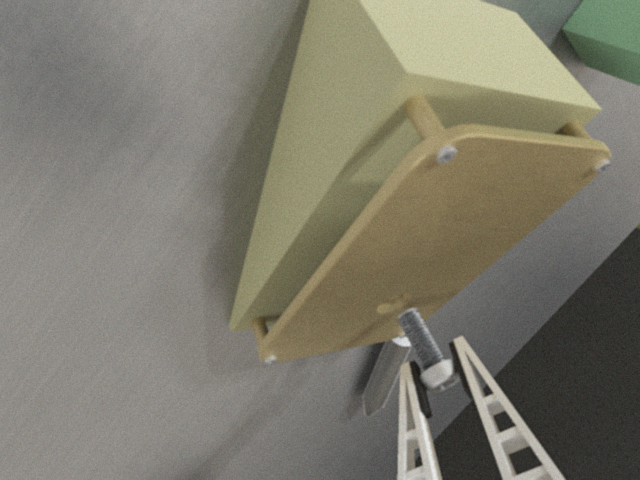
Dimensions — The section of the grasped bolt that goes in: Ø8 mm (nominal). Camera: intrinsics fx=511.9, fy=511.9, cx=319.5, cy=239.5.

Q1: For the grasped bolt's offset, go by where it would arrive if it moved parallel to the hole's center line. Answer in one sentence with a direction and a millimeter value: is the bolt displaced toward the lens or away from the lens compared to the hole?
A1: It is displaced 5.1 mm away from the lens.

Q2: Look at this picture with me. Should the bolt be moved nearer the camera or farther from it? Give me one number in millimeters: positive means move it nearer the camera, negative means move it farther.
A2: +5.1 mm

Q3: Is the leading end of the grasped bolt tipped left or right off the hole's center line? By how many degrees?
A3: left, 2°

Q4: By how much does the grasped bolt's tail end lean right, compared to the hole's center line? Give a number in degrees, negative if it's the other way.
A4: +2
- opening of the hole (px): (393, 303)
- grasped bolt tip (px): (407, 314)
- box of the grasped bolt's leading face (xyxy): [397, 307, 417, 320]
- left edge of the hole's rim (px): (381, 309)
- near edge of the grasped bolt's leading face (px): (405, 310)
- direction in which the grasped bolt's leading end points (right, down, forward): [-0.37, -0.76, 0.54]
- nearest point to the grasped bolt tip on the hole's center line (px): (398, 313)
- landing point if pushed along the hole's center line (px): (402, 304)
